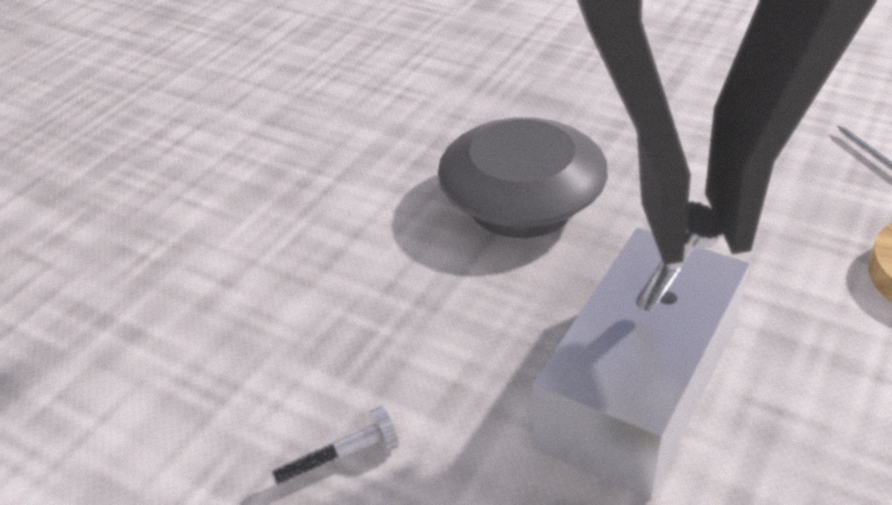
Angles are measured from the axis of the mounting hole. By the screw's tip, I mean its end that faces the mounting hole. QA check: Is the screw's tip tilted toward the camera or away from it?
The tip is tilted 2° away from the camera.
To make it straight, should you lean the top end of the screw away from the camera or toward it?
away
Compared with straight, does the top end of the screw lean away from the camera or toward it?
toward
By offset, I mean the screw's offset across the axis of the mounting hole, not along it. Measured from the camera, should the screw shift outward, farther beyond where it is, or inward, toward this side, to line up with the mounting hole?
Outward
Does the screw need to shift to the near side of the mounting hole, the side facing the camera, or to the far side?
far
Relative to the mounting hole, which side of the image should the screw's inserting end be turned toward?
Right
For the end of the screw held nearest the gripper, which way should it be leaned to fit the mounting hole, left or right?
left
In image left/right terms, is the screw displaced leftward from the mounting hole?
Yes
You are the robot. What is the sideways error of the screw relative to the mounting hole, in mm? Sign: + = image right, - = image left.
-5.8 mm
